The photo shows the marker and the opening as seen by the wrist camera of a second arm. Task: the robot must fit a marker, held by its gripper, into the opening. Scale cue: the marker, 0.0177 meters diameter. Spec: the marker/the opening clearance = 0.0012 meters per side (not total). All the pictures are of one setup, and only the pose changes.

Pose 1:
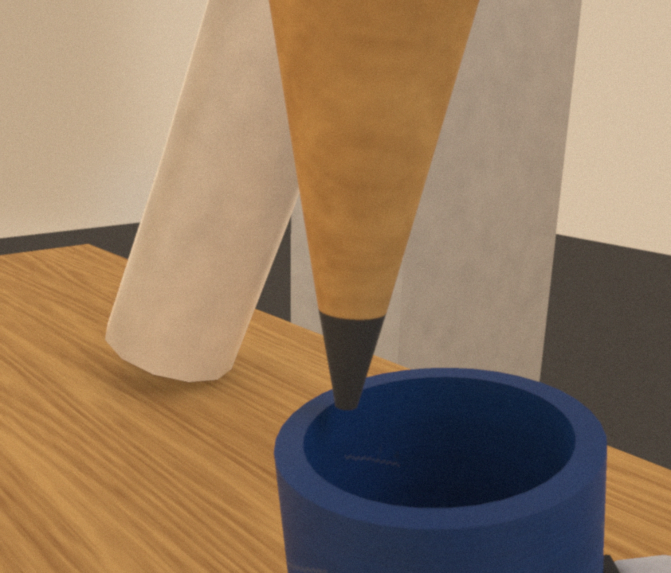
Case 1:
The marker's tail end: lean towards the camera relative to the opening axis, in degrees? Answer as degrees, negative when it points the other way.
-1.8
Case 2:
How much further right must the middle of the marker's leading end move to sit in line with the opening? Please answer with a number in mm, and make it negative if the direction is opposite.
6.9
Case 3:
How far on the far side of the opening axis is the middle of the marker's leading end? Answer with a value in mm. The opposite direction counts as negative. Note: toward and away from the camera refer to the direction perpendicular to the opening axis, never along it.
3.9
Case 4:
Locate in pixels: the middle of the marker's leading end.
(346, 405)
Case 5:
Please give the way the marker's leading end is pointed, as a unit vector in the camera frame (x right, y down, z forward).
[-0.07, 0.96, 0.25]

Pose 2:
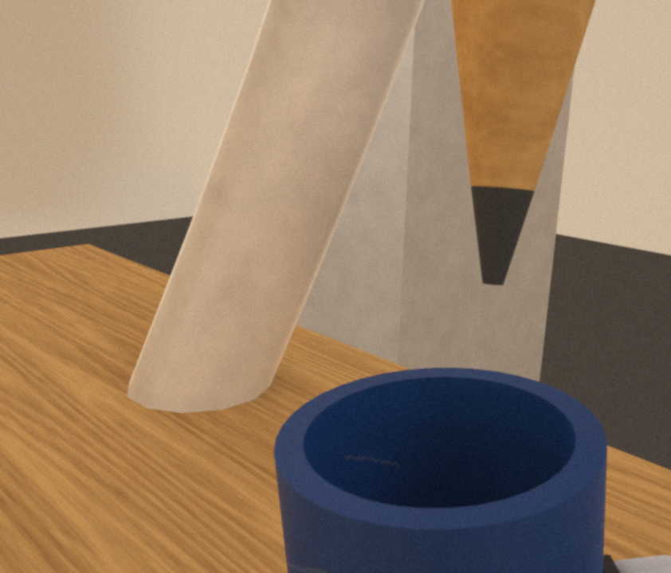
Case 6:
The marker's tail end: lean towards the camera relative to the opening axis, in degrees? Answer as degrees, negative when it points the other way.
-10.9
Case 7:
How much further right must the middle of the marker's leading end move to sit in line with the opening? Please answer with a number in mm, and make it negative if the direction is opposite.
-4.7
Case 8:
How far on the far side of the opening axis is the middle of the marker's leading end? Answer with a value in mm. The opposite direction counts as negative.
10.6
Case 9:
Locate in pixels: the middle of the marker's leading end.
(492, 284)
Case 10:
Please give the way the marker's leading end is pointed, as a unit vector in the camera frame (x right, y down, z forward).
[-0.08, 0.99, 0.11]

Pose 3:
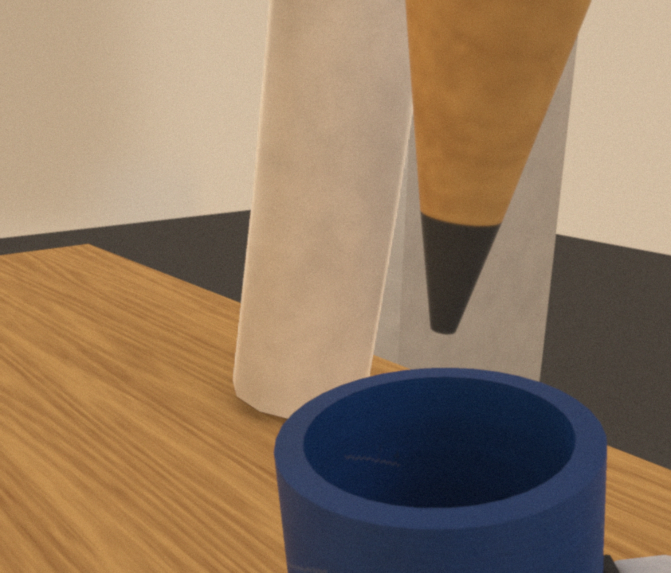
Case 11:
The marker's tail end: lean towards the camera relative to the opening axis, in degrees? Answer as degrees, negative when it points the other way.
2.9
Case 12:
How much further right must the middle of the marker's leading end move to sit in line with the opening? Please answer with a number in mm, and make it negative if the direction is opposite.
-0.7
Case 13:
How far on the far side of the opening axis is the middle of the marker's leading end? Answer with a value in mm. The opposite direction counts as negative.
-2.3
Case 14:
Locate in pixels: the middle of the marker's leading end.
(443, 329)
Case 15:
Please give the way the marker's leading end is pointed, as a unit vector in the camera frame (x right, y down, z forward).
[-0.11, 0.93, 0.34]

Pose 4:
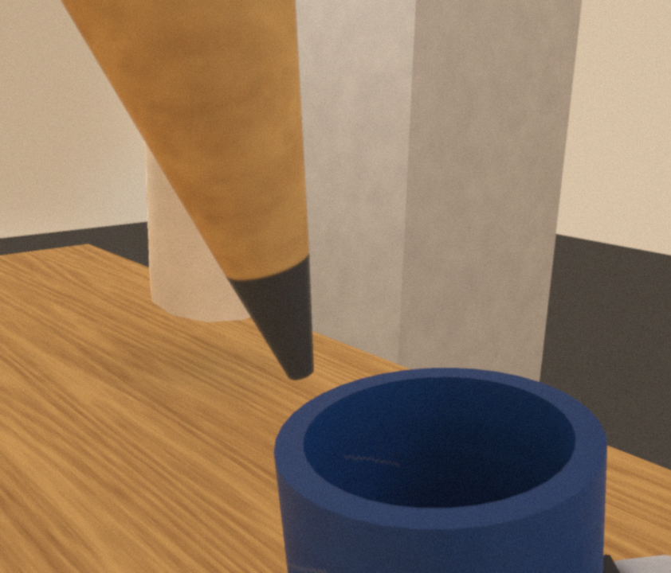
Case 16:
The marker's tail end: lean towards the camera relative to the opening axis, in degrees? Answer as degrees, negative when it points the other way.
7.1
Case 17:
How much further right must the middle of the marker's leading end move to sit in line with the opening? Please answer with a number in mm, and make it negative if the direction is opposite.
9.2
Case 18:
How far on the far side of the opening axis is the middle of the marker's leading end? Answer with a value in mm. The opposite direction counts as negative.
-4.6
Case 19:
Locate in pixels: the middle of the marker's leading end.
(300, 372)
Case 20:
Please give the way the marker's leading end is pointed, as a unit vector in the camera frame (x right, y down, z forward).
[0.21, 0.89, 0.40]

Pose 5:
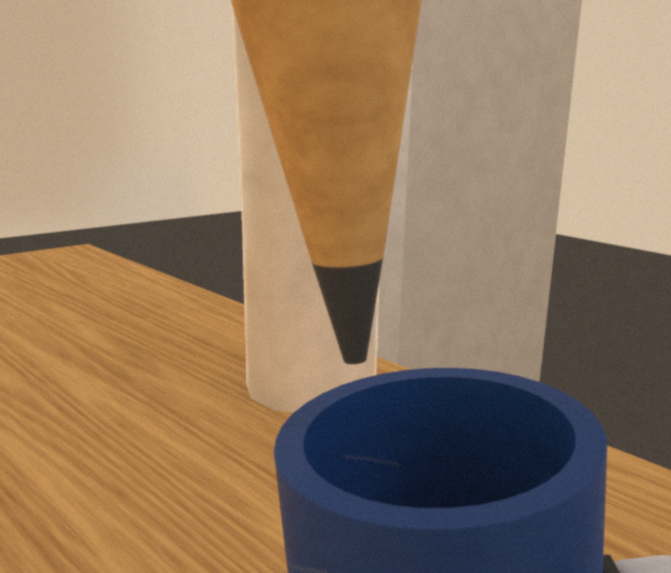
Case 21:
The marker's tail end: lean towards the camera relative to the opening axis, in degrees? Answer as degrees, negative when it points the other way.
0.0
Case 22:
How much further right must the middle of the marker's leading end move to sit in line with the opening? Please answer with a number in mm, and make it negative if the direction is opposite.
5.9
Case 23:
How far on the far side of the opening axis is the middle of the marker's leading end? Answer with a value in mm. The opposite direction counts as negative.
2.6
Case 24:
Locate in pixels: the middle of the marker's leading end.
(355, 360)
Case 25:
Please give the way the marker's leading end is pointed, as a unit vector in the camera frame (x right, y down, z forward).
[0.06, 0.96, 0.28]
